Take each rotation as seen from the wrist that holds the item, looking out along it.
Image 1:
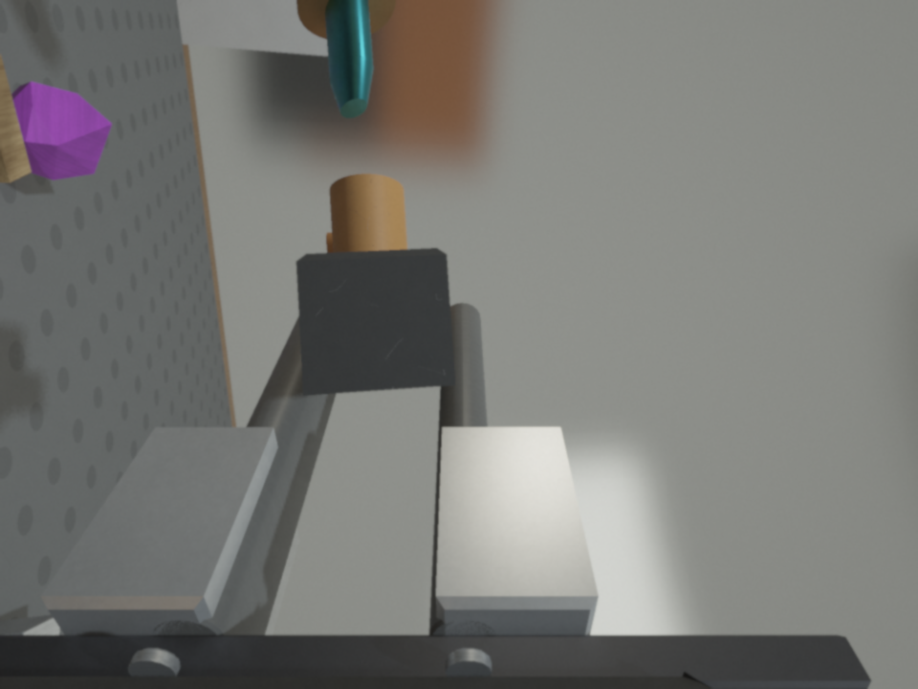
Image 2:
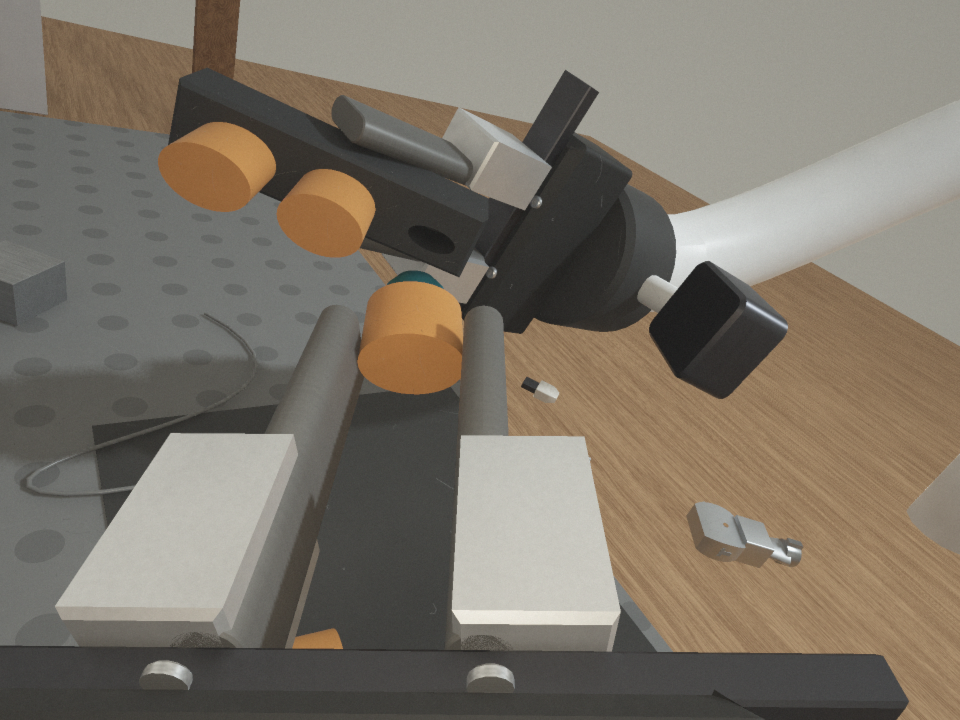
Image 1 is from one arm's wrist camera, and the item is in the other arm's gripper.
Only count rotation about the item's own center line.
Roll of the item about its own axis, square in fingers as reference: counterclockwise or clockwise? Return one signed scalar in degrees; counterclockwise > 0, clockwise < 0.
-8
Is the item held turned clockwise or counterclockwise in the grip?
clockwise
